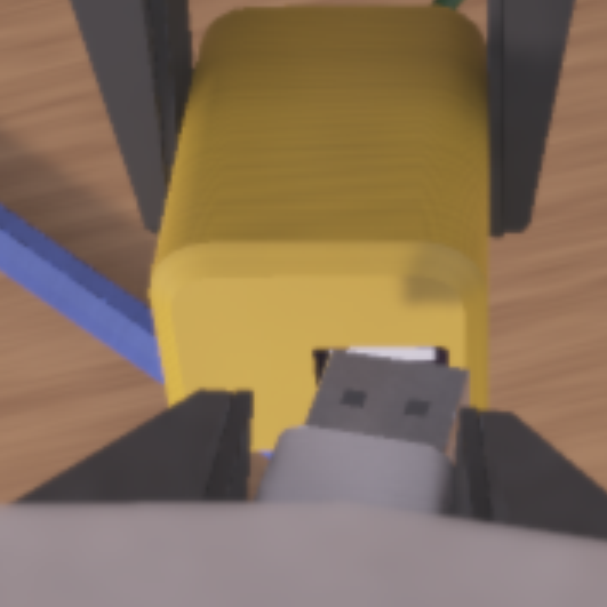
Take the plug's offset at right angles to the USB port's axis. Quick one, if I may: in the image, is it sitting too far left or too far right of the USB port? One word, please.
right
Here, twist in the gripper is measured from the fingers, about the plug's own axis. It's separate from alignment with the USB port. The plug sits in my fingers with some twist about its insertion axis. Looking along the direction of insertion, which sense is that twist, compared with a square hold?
Counterclockwise
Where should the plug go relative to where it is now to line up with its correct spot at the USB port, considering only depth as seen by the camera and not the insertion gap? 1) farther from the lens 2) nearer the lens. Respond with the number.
1
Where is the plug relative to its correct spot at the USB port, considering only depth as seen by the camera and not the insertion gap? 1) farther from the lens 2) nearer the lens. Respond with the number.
2
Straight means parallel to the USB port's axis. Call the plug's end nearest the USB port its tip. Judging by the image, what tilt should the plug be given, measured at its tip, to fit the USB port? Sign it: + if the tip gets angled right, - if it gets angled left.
-10.7°
